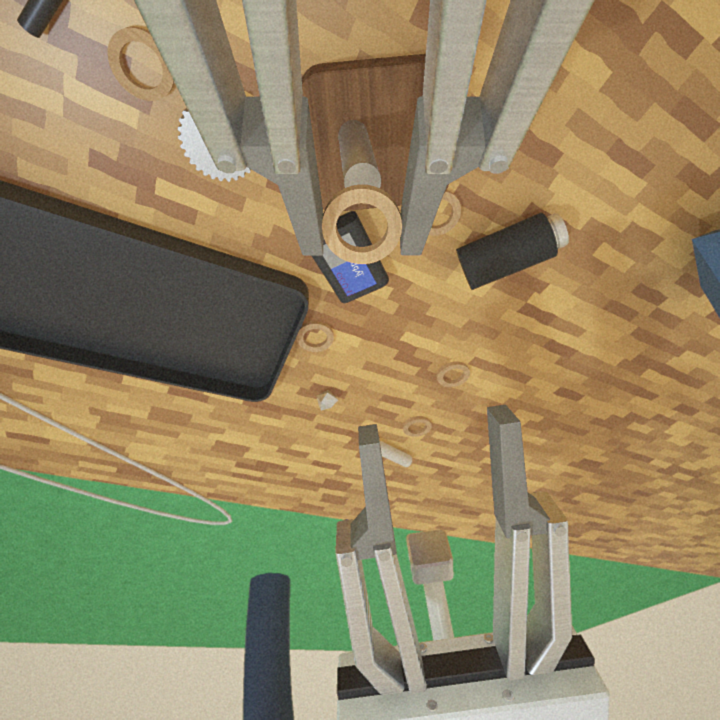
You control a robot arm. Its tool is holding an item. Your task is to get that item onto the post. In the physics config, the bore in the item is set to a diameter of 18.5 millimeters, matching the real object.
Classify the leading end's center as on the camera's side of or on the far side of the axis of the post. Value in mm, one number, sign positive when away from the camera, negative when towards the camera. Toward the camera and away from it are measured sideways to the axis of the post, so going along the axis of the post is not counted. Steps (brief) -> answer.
Leading end at [361, 223], post at [362, 182]
Gap along the axis ≈ 24.0 mm
Pushed straight on, it lands at [357, 195]
Its miss has a component of 12.1 px away from the camera
Scale that way ≈ 2.52 px/mm
Offset = 12.1 / 2.52 = 4.8 mm
Final answer: 4.8

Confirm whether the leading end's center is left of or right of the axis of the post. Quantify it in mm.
left, 3.2 mm

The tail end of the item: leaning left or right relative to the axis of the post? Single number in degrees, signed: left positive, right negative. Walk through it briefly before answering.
Leading end at [361, 223]
10 mm back along its center line: [362, 237]
If it were straight, that would be at [364, 237]
The difference has a component of 2.2 px left
At about 2.94 px/mm, that's 2.2 / 2.94 = 0.7 mm
Its tail end leans asin(0.7 / 10) = 4° that way, so its leading end points right
Final answer: 4

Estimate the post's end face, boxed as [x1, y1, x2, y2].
[344, 162, 380, 200]

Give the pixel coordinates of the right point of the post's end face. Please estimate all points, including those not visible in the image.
[380, 178]

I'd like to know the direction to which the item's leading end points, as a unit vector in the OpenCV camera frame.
[0.00, -0.69, 0.72]

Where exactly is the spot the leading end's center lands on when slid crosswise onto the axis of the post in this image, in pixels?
[368, 209]

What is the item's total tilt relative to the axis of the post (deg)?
4°
